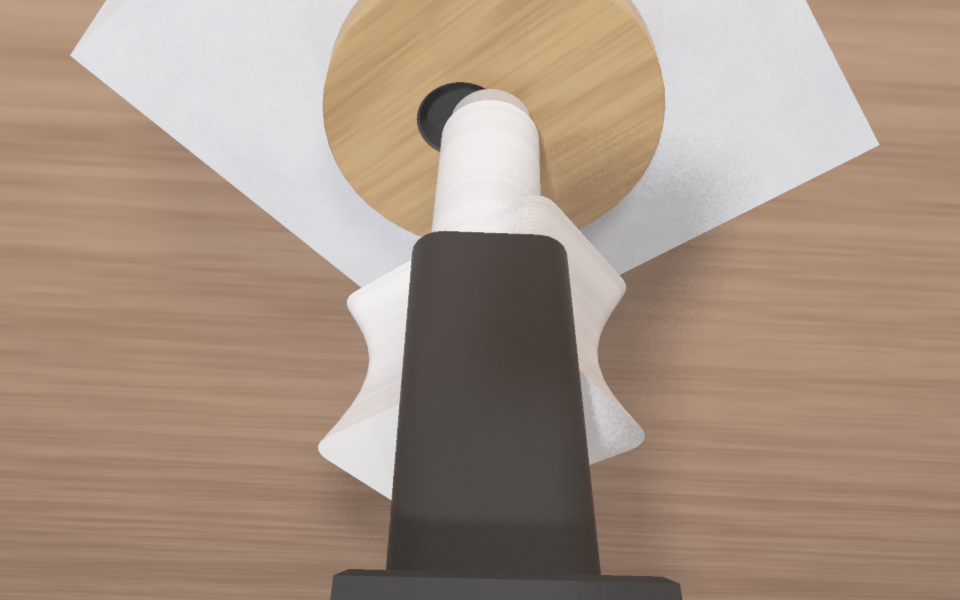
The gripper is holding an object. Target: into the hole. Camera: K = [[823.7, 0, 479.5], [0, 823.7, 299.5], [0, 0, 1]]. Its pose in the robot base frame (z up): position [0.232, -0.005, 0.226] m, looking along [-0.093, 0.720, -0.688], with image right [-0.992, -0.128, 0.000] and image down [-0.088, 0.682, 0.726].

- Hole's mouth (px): (461, 121)
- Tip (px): (491, 122)
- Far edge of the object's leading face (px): (490, 153)
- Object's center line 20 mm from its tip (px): (488, 182)
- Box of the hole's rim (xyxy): [419, 84, 502, 155]
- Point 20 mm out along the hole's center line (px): (459, 179)
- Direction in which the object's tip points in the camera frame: [0.03, -0.72, 0.69]
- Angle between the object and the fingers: 2°
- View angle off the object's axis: 34°
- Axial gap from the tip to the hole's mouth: 3.0 mm
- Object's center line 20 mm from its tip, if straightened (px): (491, 182)
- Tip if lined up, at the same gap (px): (460, 129)
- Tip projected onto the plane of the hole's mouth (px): (490, 114)
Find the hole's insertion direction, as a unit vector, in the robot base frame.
[0.00, 0.00, -1.00]
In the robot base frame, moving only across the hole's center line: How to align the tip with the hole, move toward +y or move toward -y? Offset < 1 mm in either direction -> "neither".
+y
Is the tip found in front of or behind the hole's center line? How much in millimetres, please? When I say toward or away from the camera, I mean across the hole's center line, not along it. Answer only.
1.8 mm in front
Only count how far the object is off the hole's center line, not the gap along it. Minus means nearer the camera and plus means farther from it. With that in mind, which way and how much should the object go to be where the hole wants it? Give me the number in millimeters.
+1.8 mm
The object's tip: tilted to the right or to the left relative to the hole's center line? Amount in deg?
2° right
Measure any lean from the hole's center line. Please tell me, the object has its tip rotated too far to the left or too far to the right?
Too far to the right.
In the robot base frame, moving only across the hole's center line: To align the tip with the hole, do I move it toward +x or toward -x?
+x
